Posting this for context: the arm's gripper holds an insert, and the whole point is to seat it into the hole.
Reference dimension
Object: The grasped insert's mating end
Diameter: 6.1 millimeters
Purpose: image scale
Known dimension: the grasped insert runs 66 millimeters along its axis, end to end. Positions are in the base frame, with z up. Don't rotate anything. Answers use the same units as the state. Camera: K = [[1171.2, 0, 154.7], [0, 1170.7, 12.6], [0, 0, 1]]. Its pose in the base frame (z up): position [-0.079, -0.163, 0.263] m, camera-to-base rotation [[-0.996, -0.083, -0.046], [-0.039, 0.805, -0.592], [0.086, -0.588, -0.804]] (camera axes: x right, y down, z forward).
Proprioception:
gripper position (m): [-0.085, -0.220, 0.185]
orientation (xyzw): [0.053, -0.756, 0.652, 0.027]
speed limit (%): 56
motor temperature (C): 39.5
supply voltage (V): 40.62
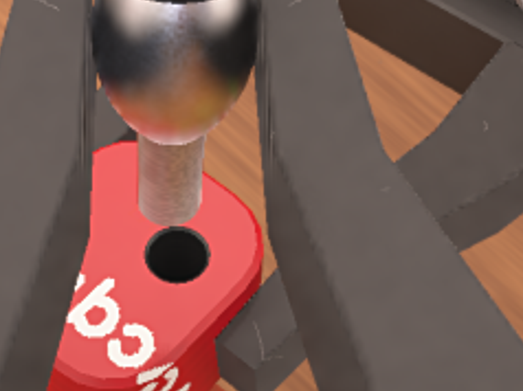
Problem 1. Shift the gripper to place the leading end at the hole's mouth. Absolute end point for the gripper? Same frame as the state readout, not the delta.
[-0.088, -0.223, 0.168]
